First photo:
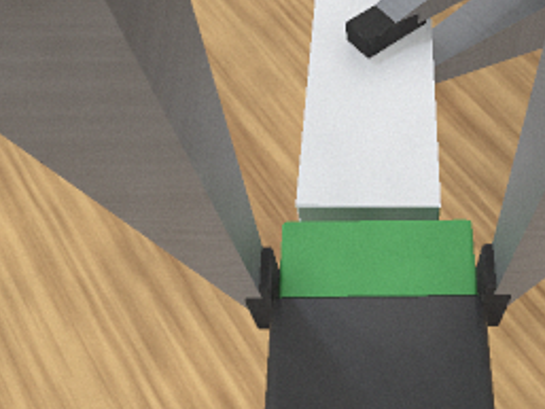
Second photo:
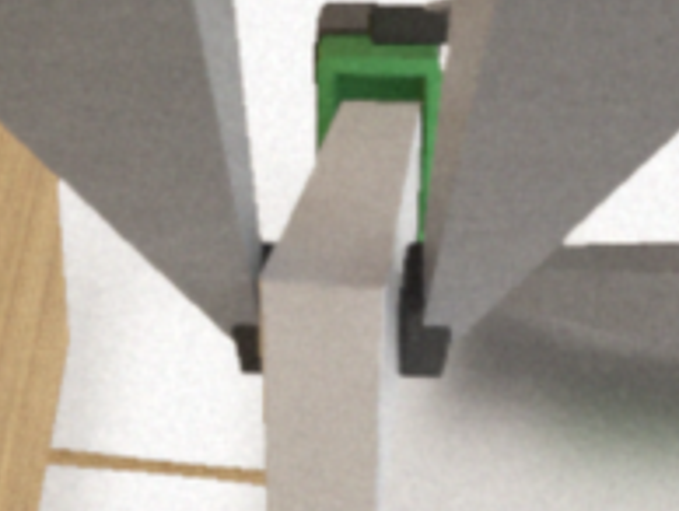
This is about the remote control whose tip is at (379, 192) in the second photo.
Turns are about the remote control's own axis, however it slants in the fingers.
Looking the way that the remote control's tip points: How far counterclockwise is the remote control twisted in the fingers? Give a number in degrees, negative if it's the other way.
0

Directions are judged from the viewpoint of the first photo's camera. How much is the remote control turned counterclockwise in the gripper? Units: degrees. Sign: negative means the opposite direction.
0
